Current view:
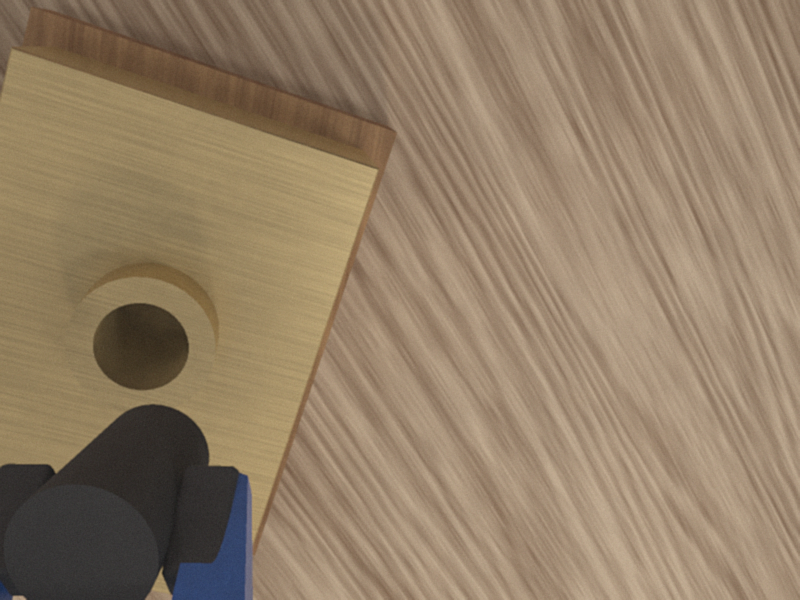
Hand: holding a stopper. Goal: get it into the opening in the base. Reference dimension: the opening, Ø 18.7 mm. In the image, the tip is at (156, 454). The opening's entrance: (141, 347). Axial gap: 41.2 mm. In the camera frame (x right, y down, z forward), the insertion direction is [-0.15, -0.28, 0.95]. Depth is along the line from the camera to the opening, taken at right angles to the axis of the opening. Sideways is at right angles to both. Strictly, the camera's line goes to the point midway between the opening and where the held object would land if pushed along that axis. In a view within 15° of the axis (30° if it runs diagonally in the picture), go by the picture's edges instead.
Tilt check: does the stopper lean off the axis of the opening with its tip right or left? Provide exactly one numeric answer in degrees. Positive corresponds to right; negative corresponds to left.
10
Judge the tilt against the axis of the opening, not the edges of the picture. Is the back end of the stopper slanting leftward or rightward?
It slants leftward.
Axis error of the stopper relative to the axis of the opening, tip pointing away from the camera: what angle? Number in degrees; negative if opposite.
0
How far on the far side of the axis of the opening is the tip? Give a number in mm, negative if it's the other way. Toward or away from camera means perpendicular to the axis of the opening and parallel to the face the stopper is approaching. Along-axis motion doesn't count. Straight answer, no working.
0.4
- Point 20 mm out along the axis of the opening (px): (124, 384)
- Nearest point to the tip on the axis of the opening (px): (102, 436)
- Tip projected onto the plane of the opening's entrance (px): (182, 362)
